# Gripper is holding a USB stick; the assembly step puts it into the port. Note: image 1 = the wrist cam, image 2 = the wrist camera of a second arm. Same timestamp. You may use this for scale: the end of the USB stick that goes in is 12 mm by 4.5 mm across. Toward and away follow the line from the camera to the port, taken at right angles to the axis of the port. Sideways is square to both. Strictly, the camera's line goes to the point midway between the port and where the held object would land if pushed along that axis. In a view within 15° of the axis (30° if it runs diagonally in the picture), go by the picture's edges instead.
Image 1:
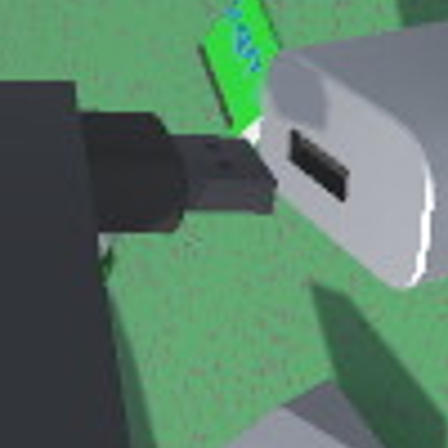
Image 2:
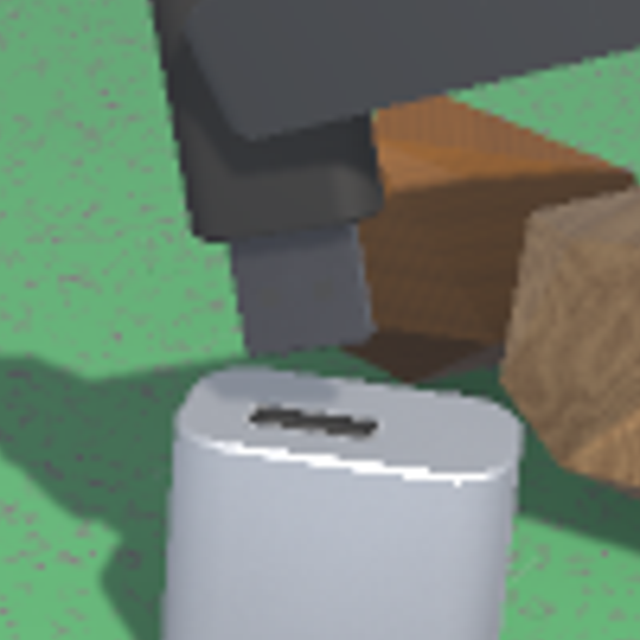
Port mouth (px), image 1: [317, 164]
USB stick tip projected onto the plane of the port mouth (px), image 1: [312, 161]
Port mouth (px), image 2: [313, 422]
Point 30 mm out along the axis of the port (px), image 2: [337, 128]
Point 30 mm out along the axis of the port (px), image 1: [103, 214]
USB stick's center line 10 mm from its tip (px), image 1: [182, 171]
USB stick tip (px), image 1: [259, 174]

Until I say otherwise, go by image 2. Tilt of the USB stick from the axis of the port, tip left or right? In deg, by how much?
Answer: 14 degrees right
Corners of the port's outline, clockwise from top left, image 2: [256, 404], [379, 421], [372, 440], [247, 423]
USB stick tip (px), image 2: [310, 344]
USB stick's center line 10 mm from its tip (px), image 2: [293, 244]
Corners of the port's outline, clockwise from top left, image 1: [290, 125], [349, 169], [345, 205], [287, 159]
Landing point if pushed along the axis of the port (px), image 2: [304, 421]
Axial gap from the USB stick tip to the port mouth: 8 mm

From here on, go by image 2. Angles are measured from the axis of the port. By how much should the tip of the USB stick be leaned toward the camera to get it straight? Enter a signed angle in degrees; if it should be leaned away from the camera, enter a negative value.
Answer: -8°

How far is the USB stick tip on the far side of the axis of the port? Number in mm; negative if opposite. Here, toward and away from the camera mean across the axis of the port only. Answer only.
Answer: 0

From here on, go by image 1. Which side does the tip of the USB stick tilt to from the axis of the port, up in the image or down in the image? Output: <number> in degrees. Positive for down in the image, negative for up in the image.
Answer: +13

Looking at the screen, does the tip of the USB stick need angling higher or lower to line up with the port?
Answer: Higher
